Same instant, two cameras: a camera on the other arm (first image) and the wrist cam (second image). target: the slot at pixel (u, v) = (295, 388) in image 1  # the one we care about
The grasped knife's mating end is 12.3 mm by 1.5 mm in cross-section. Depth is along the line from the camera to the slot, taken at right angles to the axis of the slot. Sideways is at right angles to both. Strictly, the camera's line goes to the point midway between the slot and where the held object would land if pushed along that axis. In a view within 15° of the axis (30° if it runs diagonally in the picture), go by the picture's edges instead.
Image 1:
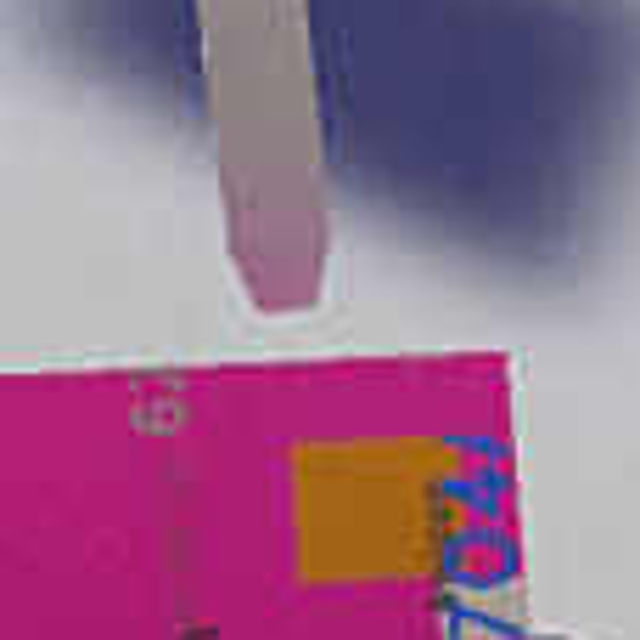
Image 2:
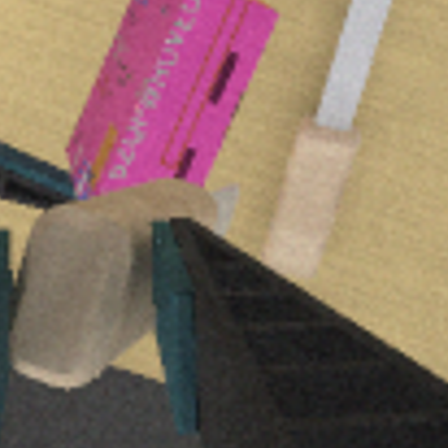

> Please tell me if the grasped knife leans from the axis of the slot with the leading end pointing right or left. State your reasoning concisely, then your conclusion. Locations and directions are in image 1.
Leading end at (287, 311)
30 mm back along its center line: (257, 53)
If it were straight, that would be at (272, 69)
The difference has a component of 13.9 px left
At about 8.45 px/mm, that's 13.9 / 8.45 = 1.6 mm
Its back end leans asin(1.6 / 30) = 3° that way, so its leading end points right
So: Right
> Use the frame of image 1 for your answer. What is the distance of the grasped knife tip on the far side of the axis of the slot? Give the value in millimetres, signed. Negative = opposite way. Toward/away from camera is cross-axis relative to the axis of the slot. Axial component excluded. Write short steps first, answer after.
Image 1: leading end at (287, 311), slot at (295, 388)
Image 2: leading end at (233, 207), slot at (180, 174)
Let g be the gap along the axis, d the offset away from image 1's camera, and s the offset to the right in image 1
s ≈ -0.4 mm
In image 1 it looks 9.1 mm out along the axis: 0.98 g - 0.17 d = 9.1
In image 2 it looks 12.5 mm out along the axis: 0.32 g + 0.77 d + 0.55 s = 12.5
Solving: g = 11.3 mm, d = 11.8 mm
So: 11.8
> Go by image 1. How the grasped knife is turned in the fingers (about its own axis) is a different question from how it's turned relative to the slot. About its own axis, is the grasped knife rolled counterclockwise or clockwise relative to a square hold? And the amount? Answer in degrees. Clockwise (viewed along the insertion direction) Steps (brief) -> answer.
Across its leading end, its midline runs from (259, 315) to (315, 306)
Square in the fingers, that would run from (262, 316) to (311, 305)
So it's rolled about 20° clockwise
So: 20° clockwise
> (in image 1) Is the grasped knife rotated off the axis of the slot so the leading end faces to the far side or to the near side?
Far side
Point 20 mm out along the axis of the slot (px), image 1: (284, 212)
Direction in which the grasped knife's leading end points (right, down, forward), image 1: [0.12, 0.96, 0.23]
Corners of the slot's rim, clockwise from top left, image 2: (186, 146), (197, 150), (174, 201), (164, 197)
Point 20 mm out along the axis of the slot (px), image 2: (194, 200)
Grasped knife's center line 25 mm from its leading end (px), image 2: (216, 216)
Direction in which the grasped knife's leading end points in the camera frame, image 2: [0.19, 0.09, 0.98]
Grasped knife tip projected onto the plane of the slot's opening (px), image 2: (224, 193)
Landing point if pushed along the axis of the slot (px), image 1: (292, 405)
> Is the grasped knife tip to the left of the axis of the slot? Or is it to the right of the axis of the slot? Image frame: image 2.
Right
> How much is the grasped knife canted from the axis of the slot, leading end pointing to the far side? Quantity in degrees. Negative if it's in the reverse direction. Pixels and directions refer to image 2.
22
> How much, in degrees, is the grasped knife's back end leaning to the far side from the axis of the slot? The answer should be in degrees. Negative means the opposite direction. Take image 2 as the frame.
-22
